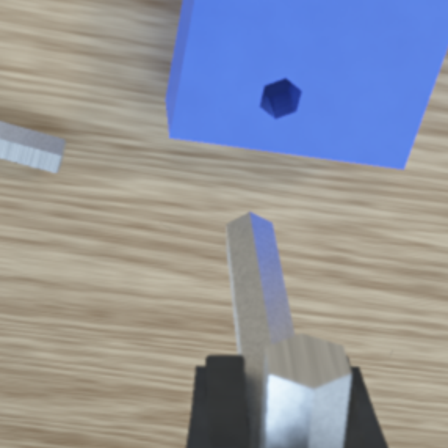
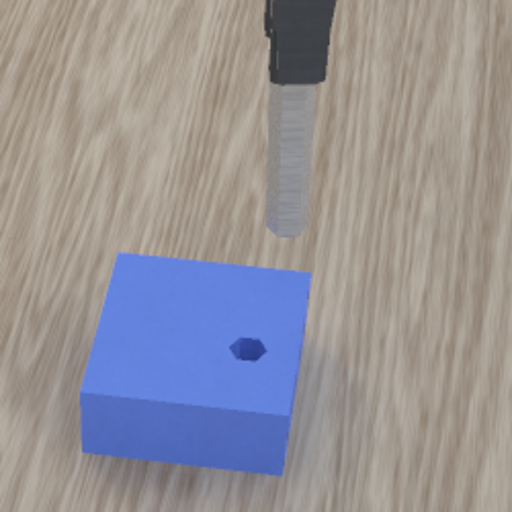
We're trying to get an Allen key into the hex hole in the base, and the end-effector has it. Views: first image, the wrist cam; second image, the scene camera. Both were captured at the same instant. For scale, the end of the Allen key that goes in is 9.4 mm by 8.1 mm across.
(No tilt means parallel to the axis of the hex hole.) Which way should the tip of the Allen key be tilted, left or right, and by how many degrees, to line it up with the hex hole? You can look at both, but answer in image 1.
Left, 1.5 degrees
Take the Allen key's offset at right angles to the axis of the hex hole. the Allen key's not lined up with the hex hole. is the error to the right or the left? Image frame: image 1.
to the left
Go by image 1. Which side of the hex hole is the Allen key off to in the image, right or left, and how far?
Left, 13 mm
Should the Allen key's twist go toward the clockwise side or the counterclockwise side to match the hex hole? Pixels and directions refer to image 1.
clockwise
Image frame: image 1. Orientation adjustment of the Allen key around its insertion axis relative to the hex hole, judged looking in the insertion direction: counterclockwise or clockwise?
clockwise
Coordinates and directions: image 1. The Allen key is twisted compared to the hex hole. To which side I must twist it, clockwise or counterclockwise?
Clockwise
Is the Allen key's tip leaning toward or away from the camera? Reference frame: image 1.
It's leaning away from the camera.
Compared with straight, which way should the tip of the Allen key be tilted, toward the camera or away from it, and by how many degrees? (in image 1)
Toward the camera, 3.5°
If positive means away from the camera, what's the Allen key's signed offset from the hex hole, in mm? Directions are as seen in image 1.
+2 mm
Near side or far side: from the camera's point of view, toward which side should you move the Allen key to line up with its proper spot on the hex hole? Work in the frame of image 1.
Near side
